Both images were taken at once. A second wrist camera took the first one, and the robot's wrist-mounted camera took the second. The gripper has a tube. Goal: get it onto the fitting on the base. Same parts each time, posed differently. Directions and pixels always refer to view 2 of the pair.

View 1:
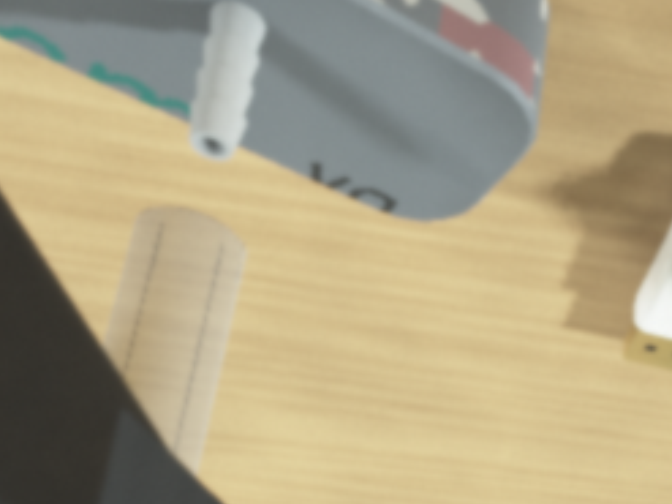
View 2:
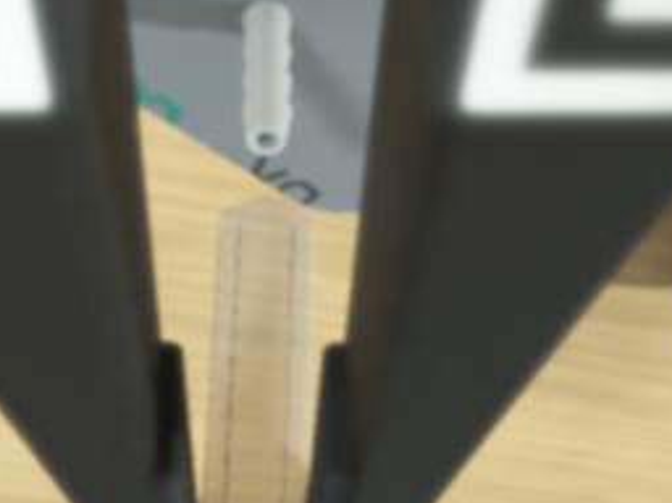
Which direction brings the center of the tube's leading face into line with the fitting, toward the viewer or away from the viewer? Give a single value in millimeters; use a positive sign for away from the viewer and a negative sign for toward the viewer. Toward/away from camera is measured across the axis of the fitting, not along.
0.0
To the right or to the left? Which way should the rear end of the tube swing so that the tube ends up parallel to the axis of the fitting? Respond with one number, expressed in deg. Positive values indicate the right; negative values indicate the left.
2
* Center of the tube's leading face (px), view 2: (266, 227)
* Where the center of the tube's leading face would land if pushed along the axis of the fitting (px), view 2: (266, 140)
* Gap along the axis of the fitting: 10.9 mm

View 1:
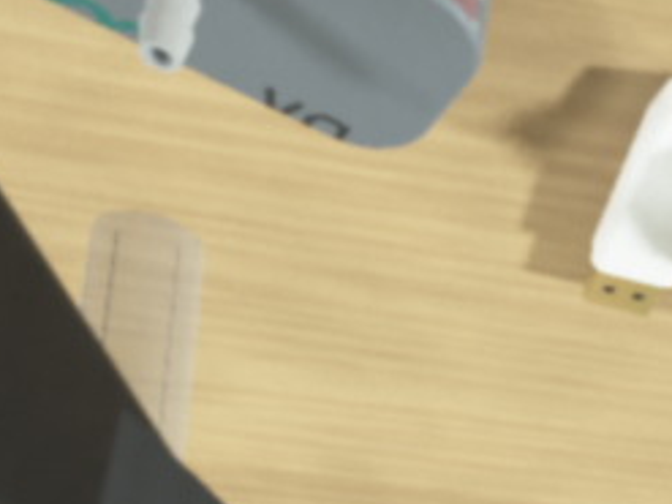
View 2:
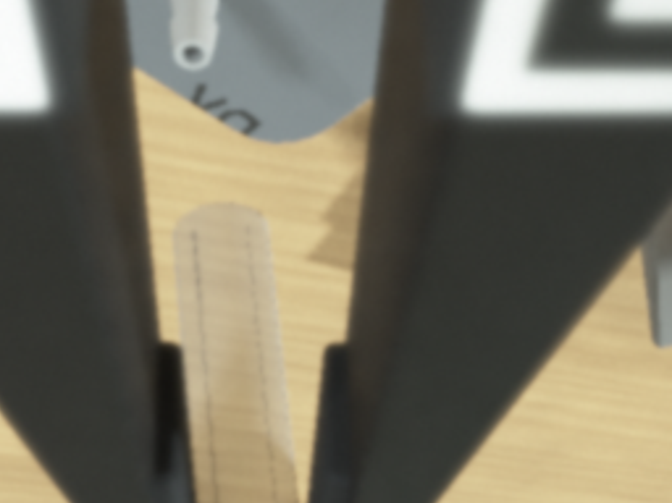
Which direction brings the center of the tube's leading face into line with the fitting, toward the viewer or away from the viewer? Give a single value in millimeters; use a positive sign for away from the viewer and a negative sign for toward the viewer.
0.4
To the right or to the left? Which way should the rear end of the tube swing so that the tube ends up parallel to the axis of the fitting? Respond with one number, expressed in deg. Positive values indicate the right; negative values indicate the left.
-5
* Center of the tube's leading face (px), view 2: (220, 231)
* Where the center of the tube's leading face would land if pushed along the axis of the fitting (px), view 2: (223, 53)
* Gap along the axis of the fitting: 23.4 mm

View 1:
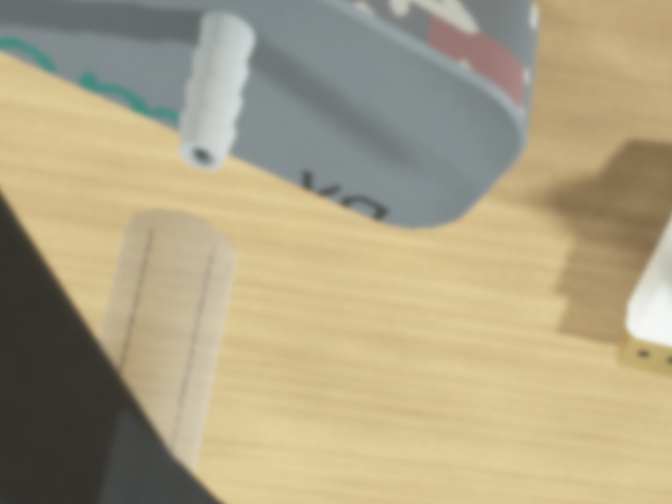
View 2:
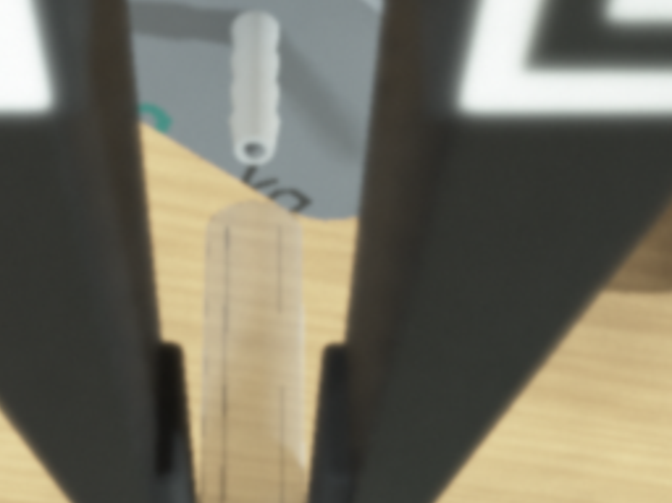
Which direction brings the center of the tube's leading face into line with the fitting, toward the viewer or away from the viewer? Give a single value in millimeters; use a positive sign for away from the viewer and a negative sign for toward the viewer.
0.0
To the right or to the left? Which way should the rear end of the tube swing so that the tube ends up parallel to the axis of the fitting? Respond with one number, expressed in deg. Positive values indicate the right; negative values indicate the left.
0
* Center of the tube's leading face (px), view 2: (253, 230)
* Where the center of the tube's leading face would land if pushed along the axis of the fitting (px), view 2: (254, 151)
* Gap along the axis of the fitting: 10.1 mm

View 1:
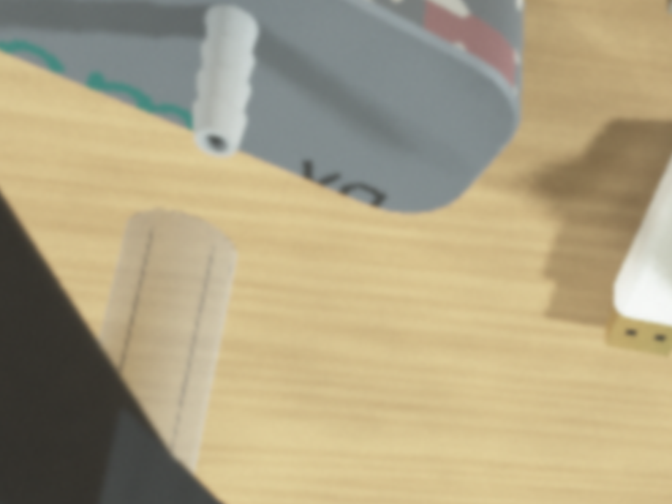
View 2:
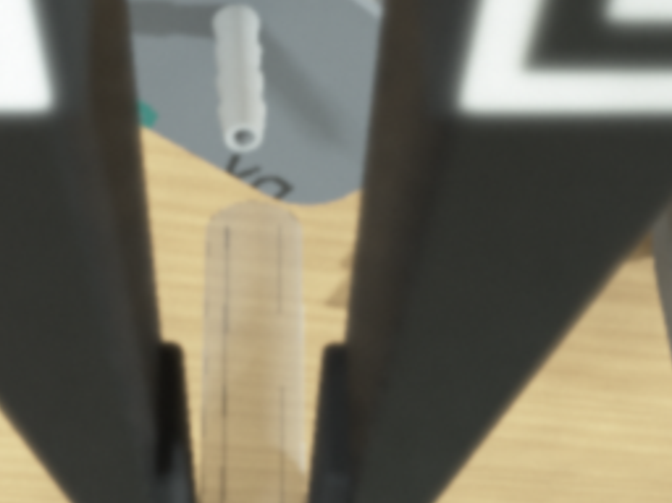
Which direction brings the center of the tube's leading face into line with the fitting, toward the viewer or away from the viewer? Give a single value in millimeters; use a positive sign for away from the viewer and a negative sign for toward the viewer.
3.9
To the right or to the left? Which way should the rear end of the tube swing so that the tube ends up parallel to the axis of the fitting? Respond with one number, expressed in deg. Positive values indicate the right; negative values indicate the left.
4
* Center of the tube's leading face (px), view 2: (253, 230)
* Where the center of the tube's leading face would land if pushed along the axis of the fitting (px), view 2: (245, 112)
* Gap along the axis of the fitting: 15.3 mm
